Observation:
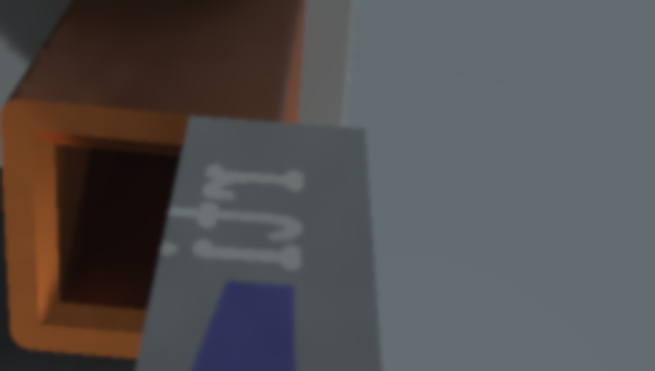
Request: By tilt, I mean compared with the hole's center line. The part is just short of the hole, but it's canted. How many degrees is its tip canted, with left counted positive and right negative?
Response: +2°
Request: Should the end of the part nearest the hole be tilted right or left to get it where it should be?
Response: right
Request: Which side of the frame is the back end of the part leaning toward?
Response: Right
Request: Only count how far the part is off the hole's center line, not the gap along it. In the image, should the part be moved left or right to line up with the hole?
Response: Left
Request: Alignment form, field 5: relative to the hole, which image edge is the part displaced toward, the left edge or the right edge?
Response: Right edge
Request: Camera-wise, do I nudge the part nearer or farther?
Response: farther
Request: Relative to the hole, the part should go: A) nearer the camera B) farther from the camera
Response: B
